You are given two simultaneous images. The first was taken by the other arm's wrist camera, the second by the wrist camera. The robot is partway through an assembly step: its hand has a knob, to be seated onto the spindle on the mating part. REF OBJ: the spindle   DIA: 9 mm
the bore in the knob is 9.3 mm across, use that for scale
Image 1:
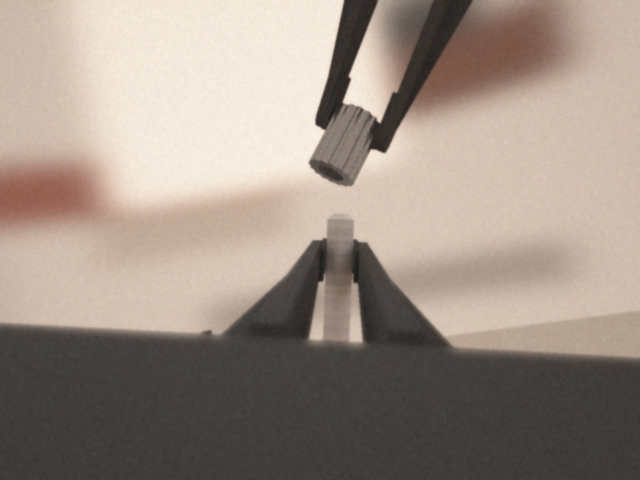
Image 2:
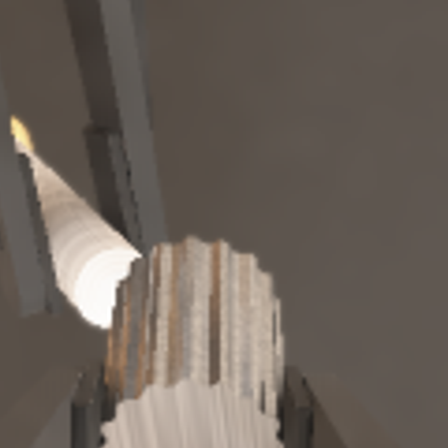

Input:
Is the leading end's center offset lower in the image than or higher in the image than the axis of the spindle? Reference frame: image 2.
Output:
Higher

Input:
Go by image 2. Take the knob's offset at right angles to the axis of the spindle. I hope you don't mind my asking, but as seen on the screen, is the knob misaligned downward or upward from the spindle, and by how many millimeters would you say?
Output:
Upward, 3.0 mm

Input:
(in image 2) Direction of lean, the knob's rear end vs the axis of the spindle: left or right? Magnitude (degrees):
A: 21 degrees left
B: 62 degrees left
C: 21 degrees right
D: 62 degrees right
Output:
A

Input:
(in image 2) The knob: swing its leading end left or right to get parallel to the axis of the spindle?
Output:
Left

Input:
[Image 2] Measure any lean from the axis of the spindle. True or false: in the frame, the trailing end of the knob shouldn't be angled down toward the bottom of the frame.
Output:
True

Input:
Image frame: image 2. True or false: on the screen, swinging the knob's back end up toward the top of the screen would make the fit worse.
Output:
False

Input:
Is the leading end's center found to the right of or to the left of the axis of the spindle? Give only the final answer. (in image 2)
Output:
Right
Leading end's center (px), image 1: (330, 173)
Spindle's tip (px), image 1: (340, 214)
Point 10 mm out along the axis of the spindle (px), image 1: (342, 183)
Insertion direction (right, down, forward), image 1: [-0.04, 1.00, 0.03]
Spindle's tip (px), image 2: (120, 294)
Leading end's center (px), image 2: (195, 306)
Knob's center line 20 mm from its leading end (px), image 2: (192, 442)
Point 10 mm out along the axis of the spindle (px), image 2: (152, 327)
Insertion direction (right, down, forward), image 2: [-0.32, -0.37, 0.87]
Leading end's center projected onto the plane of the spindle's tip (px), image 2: (150, 264)
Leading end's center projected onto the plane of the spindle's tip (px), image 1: (329, 213)

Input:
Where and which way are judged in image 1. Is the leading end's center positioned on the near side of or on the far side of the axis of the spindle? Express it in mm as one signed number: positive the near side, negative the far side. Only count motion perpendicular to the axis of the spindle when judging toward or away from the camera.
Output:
2.4

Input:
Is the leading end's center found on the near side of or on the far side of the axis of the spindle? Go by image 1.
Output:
Near side
